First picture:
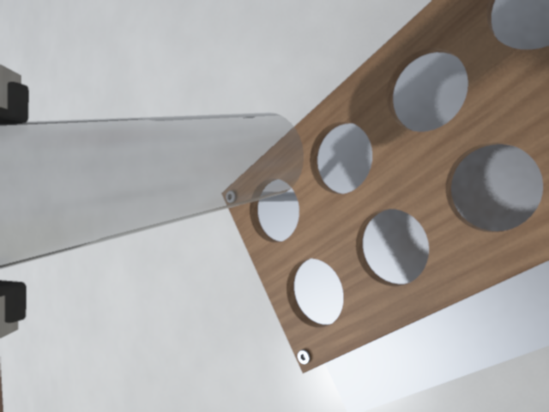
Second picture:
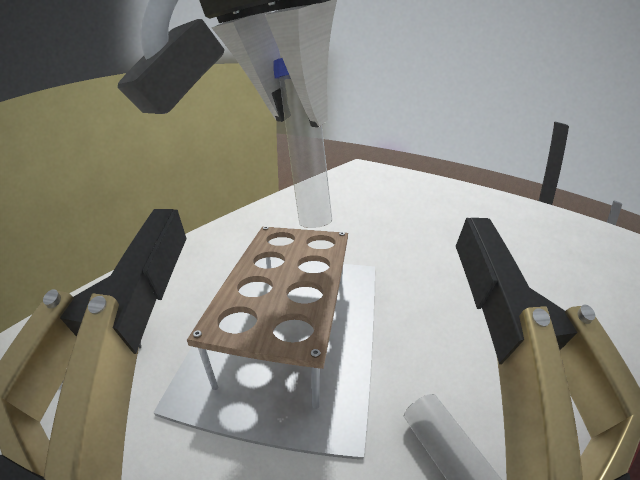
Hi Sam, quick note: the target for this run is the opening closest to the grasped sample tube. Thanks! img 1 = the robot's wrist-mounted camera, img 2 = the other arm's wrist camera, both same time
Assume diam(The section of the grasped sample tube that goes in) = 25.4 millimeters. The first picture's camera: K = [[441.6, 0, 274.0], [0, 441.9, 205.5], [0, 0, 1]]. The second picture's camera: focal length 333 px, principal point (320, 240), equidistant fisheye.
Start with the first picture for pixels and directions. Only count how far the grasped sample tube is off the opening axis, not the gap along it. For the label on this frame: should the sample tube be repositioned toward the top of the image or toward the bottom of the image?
Top

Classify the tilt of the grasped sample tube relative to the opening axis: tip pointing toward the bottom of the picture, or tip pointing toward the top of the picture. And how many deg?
9 degrees up

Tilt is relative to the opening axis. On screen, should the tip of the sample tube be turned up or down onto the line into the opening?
down

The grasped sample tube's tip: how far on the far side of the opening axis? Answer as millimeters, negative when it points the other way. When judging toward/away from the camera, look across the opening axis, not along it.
3.3

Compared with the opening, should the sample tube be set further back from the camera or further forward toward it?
Further forward

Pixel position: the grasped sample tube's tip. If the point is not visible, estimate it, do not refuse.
(272, 154)

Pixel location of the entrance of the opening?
(339, 158)

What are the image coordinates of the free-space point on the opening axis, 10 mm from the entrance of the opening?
(324, 156)

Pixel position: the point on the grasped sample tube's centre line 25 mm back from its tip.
(213, 163)

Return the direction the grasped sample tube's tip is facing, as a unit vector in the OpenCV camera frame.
[0.62, -0.18, 0.76]

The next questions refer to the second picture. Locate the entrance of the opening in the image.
(313, 263)

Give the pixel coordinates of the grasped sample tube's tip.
(315, 222)

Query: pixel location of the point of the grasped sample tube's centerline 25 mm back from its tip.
(311, 190)

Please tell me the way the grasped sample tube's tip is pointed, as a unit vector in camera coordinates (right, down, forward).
[0.12, 0.92, 0.37]

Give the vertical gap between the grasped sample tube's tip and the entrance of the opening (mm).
34.7

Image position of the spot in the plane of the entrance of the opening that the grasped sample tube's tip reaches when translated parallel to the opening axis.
(315, 261)

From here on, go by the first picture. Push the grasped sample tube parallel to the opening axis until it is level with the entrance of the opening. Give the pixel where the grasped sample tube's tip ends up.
(331, 160)

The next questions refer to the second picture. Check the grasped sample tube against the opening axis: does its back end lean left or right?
Left

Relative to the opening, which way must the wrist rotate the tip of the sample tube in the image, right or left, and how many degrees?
Left, 7 degrees
